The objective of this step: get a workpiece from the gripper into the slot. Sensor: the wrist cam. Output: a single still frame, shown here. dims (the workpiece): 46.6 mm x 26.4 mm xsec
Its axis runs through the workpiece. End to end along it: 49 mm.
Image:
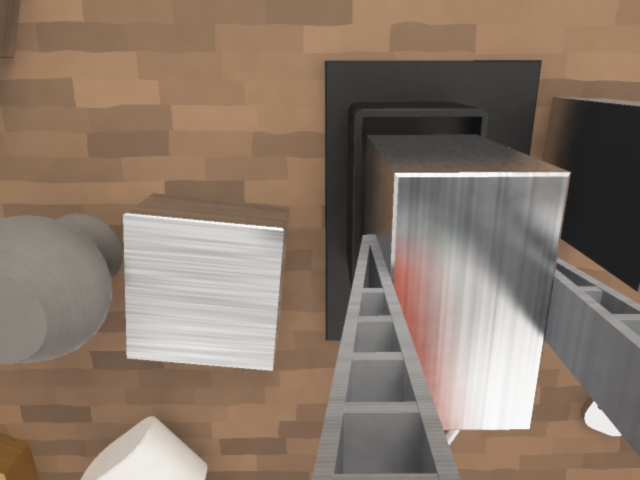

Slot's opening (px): (416, 212)
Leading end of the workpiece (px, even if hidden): (416, 227)
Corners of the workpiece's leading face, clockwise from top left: (368, 136), (473, 136), (458, 307), (364, 308)
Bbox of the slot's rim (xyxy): [358, 116, 482, 298]
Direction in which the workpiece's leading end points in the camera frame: [-0.01, -0.32, 0.95]
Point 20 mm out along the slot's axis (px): (432, 235)
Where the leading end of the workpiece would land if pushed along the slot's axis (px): (409, 216)
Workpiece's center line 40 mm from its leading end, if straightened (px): (456, 292)

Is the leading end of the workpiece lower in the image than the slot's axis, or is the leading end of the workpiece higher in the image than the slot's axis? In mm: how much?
Lower, 1.0 mm

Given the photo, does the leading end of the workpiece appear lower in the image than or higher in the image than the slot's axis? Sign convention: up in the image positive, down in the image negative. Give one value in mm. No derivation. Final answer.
-1.0
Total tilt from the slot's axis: 0.0 degrees
